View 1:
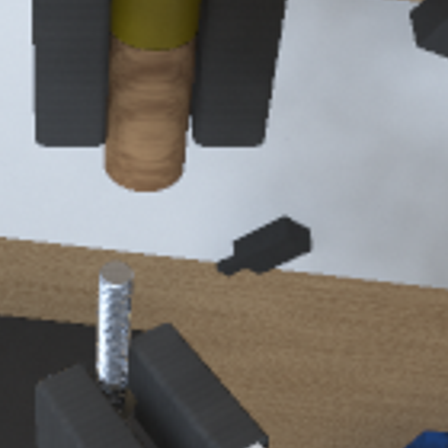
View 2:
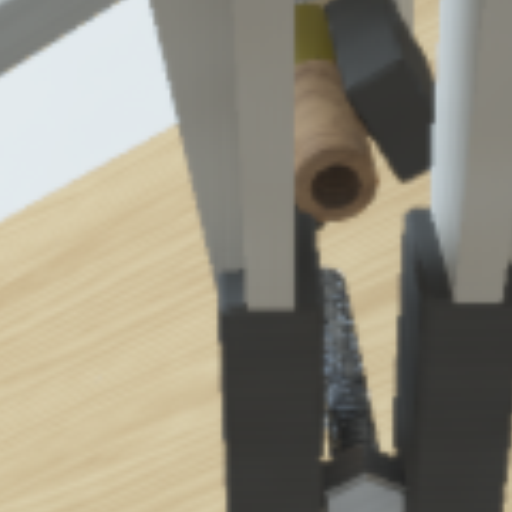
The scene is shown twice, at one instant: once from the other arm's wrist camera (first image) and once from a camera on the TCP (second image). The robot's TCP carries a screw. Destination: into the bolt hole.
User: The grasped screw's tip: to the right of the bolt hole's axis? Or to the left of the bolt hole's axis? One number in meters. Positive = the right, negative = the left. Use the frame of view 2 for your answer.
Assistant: -0.0027
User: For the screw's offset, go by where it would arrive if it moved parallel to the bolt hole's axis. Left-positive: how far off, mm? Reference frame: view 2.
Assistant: 2.7 mm
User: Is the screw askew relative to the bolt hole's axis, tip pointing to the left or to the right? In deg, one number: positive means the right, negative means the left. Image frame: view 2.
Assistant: 0.0
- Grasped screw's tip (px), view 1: (116, 272)
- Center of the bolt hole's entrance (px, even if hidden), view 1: (143, 166)
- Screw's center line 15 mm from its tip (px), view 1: (112, 352)
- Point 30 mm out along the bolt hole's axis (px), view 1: (132, 341)
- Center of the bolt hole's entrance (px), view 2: (335, 187)
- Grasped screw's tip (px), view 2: (324, 284)
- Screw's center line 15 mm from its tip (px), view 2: (344, 391)
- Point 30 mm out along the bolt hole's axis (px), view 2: (376, 382)
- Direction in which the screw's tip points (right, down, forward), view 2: [-0.07, -0.66, 0.75]
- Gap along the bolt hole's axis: 0.0157 m
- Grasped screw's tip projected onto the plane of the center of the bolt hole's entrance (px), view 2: (308, 190)
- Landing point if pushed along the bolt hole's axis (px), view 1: (120, 174)
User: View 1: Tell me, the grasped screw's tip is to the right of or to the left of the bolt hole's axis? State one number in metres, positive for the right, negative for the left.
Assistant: -0.0024
